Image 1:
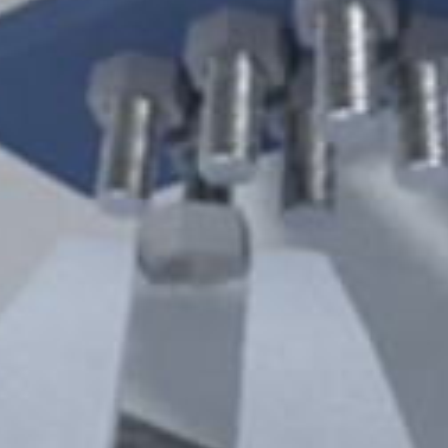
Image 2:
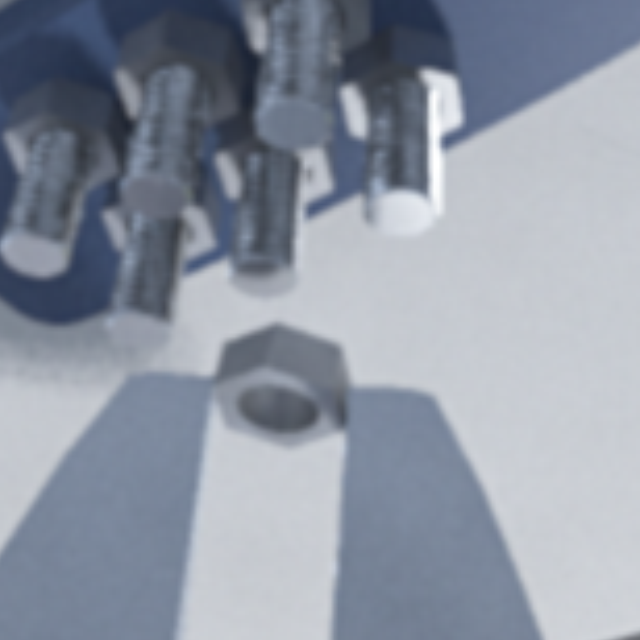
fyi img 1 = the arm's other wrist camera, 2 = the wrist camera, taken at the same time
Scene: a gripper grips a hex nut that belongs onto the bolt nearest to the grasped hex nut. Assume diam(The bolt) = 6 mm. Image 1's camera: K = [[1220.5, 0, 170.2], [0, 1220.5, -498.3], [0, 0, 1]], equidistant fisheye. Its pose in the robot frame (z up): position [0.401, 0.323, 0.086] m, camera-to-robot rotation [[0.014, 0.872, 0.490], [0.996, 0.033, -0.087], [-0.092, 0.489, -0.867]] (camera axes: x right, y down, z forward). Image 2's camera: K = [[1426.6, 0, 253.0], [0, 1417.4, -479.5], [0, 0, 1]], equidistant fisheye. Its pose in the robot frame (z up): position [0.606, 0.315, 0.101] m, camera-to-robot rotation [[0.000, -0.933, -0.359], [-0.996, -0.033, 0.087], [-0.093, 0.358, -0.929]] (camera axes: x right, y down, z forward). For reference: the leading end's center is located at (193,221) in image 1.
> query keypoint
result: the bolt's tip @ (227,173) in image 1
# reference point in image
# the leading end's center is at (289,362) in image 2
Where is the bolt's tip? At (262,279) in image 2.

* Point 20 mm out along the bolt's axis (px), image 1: (212,356)
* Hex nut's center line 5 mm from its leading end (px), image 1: (194,268)
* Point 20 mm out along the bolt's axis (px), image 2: (237,478)
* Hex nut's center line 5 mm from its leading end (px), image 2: (277,408)
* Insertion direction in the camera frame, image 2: [0.09, -0.36, 0.93]
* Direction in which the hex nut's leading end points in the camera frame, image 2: [0.20, -0.29, 0.94]
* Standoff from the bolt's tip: 6.9 mm
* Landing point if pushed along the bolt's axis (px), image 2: (295,298)
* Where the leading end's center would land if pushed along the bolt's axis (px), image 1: (199,160)
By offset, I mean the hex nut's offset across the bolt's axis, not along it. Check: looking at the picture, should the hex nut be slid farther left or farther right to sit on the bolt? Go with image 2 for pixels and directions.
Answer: Farther left
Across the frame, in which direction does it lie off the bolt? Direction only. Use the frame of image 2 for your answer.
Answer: right
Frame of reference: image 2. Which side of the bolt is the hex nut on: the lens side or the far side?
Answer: the far side
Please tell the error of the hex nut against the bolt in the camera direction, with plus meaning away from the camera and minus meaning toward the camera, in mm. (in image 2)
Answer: +2.3 mm
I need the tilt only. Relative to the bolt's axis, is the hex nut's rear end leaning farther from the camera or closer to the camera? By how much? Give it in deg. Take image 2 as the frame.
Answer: Closer, 3 degrees
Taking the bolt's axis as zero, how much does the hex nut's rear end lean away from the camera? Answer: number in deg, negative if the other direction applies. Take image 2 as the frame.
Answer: -3
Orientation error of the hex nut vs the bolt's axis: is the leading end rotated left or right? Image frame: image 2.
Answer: Right
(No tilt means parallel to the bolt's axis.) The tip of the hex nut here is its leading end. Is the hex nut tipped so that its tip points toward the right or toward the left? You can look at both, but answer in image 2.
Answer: Its tip points toward the right.
